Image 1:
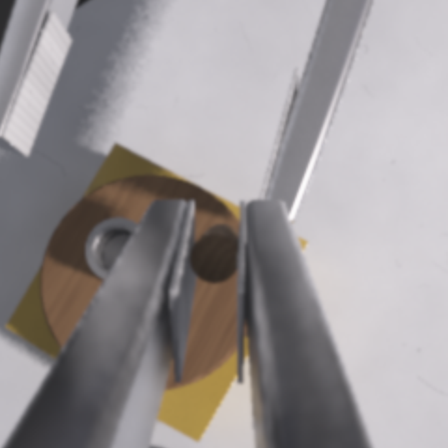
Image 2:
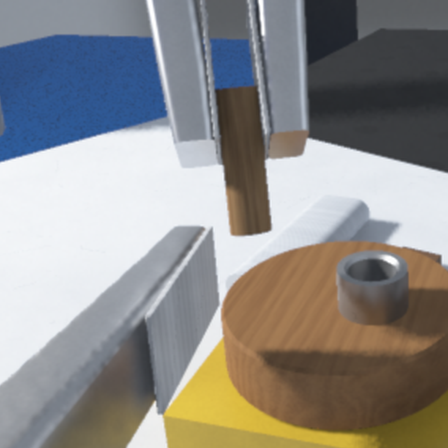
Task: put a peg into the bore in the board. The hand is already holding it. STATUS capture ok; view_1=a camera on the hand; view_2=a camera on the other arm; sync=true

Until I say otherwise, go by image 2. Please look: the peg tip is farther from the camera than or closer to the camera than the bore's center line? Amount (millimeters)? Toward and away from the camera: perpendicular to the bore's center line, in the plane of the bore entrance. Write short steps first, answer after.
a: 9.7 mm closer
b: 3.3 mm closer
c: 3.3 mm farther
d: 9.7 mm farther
Image 2: leading end at x=251, y=231, bore at x=372, y=267
Image 1: leading end at x=221, y=243, bore at x=117, y=249
Let g be the gap along the axis, d the offset away from image 2's camera, and s the offset to the right in image 2
s ≈ -29.0 mm
In image 2 it looks 9.1 mm out along the axis: 0.87 g + 0.49 d + 0.05 s = 9.1
In image 1 it looks -18.7 mm across the axis (down is positive): 0.83 d + 0.55 s = -18.7
Solving: g = 14.0 mm, d = -3.3 mm
Answer: b

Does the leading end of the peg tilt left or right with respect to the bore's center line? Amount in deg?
Right, 2°

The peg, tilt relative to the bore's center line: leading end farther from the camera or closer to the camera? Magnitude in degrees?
Closer, 15°
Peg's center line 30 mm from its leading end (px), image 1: x=215, y=256
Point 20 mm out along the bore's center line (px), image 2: x=369, y=194
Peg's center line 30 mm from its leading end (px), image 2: x=238, y=107
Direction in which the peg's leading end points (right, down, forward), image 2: [0.09, 0.99, 0.06]
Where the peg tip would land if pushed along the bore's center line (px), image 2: x=256, y=282
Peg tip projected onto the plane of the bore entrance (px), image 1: x=223, y=252
